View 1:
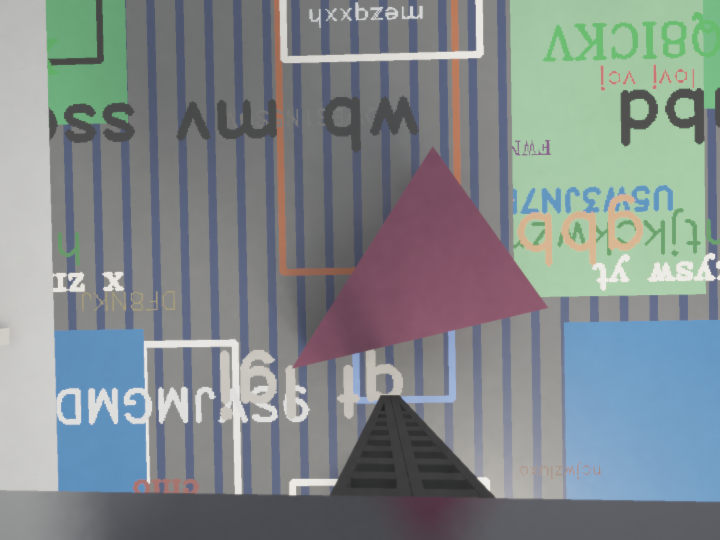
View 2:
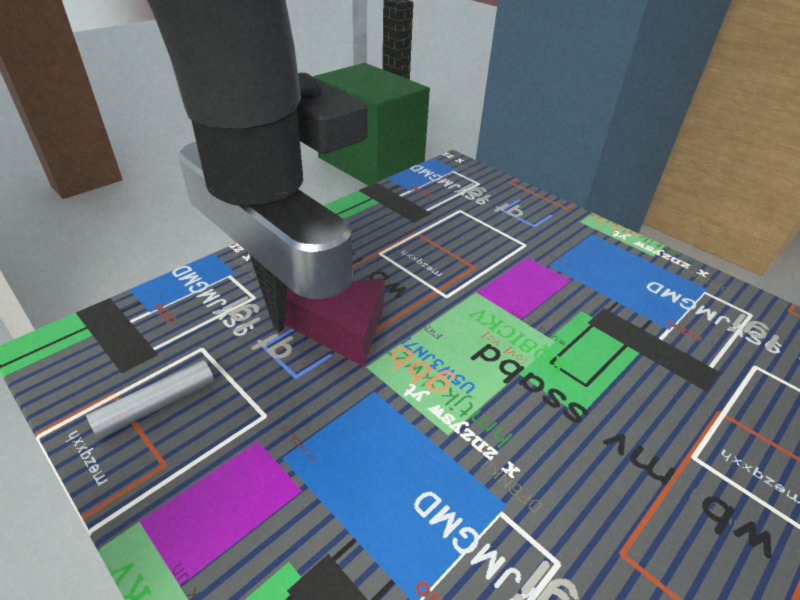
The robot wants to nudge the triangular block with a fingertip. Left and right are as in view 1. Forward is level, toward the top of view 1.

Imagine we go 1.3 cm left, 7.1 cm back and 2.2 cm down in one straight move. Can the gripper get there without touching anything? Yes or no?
No
